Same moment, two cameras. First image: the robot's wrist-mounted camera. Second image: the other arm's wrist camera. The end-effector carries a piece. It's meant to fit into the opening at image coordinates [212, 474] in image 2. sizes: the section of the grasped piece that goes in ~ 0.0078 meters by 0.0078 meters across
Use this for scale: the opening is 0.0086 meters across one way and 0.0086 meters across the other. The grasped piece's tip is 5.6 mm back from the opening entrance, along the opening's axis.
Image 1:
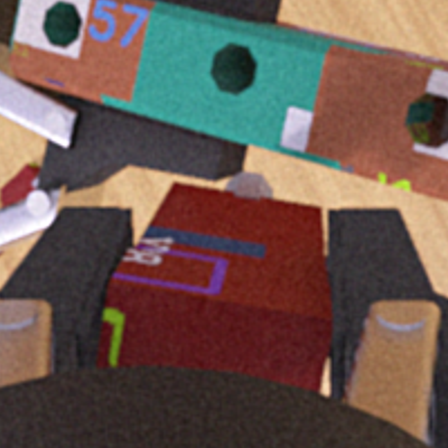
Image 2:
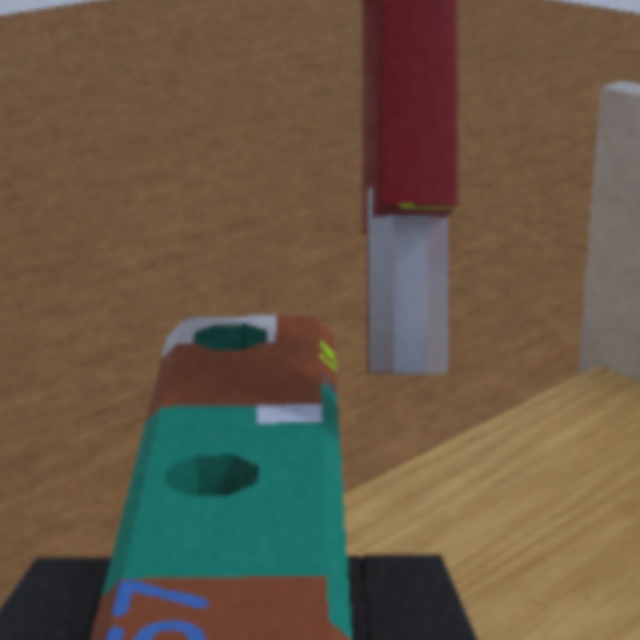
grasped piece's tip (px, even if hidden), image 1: (248, 194)
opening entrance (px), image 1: (233, 69)
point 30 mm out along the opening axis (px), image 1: (141, 67)
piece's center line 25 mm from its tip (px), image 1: (240, 233)
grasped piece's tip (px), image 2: (406, 374)
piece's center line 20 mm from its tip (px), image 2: (406, 173)
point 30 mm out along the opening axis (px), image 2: (199, 159)
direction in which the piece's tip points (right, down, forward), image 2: [0.00, 1.00, -0.05]
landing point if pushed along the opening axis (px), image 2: (405, 426)
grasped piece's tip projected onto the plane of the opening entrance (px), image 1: (263, 191)

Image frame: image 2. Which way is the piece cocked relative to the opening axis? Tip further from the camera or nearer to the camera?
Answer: nearer

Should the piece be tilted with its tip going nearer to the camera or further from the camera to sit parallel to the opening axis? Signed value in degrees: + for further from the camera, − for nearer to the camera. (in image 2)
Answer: +24

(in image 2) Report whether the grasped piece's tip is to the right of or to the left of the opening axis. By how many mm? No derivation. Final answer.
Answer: 18.8 mm right

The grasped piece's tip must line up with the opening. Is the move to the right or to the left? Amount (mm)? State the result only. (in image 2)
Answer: 18.8 mm left

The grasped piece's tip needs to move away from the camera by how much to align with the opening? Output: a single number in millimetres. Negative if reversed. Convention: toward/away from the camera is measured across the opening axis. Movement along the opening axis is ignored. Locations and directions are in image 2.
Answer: -10.3

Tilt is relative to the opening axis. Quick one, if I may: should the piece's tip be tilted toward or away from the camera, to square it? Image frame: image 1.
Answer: Toward

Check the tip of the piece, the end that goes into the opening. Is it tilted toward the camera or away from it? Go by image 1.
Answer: Away from it

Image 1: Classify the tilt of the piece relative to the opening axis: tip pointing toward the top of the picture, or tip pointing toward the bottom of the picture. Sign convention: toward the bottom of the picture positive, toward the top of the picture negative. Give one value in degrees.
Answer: -9
